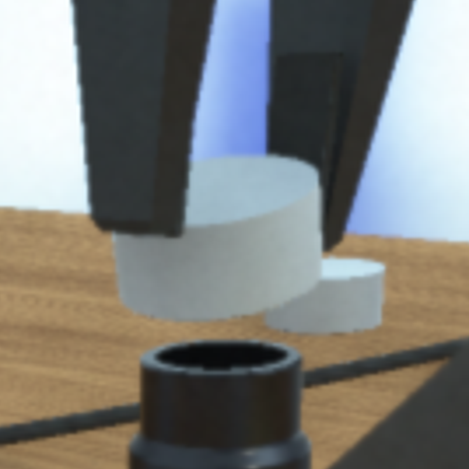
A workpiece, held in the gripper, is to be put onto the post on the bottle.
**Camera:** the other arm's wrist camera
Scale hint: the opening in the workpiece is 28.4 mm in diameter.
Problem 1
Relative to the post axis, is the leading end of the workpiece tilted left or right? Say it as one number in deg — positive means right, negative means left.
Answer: +5

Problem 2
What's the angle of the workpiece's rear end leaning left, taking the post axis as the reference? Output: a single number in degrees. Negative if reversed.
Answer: +5

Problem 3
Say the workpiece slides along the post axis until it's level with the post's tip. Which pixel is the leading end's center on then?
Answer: (217, 359)

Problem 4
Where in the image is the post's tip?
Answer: (221, 355)

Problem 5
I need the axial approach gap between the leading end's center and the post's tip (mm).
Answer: 12.4

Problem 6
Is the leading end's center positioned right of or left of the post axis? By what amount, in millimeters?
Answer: 0.5 mm left

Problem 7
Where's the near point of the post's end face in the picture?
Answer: (221, 373)

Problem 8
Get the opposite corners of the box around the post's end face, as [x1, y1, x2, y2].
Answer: [143, 338, 300, 373]

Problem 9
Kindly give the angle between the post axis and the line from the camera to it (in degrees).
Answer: 78

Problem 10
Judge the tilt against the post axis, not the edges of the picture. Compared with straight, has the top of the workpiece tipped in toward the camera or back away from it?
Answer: It has tipped 10 degrees in toward the camera.

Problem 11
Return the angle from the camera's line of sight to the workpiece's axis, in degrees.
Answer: 70

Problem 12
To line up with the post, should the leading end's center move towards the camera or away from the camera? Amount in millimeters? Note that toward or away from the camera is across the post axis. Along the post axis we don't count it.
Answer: Unclear from this view: somewhere between 1.0 mm towards and 11.0 mm away. A closer look or another angle would help.

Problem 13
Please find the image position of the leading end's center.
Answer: (219, 282)

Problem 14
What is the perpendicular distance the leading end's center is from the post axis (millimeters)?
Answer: 3.2
